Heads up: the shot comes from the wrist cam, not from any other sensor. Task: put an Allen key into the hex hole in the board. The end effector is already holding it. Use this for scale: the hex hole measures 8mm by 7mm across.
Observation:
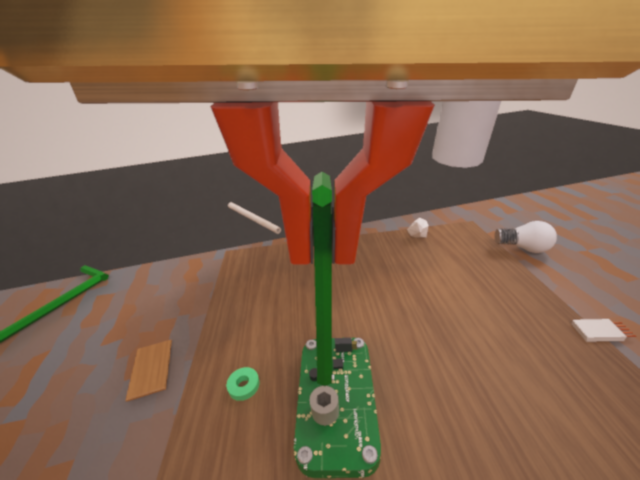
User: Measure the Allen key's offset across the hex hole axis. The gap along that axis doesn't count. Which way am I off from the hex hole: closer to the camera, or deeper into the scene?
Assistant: Closer to the camera.
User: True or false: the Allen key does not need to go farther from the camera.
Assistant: False
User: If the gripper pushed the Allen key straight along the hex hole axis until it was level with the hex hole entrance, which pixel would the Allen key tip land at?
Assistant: (327, 405)
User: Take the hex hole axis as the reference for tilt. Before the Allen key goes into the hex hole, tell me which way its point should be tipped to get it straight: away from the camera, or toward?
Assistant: Away
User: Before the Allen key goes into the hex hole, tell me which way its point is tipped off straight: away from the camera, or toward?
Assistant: Toward
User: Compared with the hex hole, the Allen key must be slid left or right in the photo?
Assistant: Left
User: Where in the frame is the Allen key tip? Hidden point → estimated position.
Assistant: (324, 380)
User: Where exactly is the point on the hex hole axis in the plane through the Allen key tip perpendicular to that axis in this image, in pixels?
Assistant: (320, 374)
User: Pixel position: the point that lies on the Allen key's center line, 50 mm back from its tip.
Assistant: (323, 277)
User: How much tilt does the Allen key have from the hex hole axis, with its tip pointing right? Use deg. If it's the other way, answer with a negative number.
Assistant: -5
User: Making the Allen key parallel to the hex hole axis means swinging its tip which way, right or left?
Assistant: right
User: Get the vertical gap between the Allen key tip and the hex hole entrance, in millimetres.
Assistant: 19.0 mm
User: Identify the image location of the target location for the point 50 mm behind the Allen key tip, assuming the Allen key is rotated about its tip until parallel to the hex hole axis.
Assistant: (314, 293)
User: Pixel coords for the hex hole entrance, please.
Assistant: (323, 399)
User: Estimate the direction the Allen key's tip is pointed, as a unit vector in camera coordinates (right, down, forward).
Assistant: [0.02, 0.94, 0.34]
